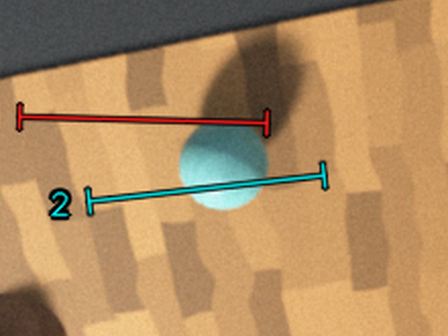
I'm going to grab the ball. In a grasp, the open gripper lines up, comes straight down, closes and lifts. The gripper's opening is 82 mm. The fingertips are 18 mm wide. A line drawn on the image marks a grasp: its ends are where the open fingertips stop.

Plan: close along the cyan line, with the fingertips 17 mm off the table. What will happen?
It's held firmly, and lifts cleanly.
